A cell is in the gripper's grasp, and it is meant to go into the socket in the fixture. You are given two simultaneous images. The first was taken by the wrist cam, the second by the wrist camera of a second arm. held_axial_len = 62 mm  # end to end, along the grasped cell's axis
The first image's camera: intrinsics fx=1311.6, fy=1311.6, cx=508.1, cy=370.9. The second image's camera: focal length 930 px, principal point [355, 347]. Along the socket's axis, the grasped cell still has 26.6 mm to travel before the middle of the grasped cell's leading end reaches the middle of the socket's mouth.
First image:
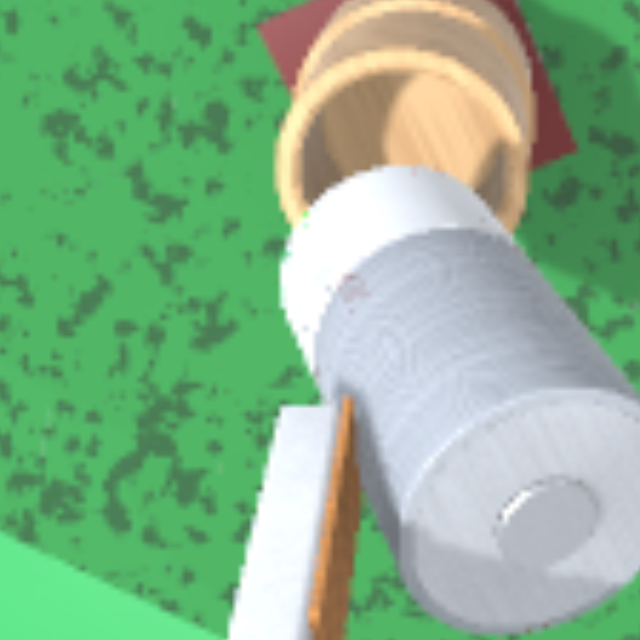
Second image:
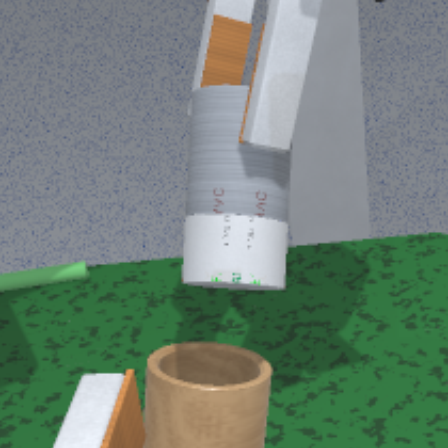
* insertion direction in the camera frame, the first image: [-0.01, -0.43, 0.90]
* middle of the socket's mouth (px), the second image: [210, 363]
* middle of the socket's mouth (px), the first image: [402, 176]
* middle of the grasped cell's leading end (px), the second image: [233, 286]
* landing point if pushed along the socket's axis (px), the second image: [227, 362]
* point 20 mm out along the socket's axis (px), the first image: [394, 216]
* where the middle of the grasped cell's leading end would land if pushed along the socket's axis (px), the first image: [403, 211]
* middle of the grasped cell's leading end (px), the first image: [392, 270]

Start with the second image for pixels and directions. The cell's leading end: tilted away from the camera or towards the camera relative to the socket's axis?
towards
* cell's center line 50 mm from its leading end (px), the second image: [241, 132]
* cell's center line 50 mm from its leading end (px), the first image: [509, 463]

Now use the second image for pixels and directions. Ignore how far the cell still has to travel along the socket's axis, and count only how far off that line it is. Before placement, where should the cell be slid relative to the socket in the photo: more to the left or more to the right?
It should be slid more to the left.

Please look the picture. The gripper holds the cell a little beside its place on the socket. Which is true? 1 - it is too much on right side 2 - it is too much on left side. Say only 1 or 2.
1
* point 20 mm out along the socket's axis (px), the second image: [214, 306]

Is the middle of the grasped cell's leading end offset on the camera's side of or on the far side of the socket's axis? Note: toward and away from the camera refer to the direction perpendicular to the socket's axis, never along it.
far side

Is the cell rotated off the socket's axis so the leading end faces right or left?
right

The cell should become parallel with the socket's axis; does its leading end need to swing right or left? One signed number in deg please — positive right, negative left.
-2

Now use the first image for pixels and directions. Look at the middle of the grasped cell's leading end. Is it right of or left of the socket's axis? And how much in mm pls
right, 1.4 mm

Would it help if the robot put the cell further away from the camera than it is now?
No

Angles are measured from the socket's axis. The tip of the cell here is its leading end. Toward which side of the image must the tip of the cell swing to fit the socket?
Right

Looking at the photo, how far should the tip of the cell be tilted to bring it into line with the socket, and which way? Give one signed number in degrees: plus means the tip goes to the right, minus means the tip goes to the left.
20°
